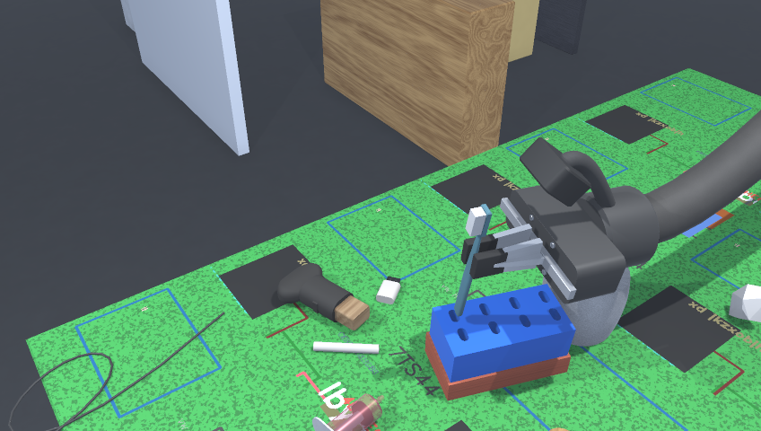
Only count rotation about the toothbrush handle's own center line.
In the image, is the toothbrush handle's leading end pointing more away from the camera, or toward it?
away
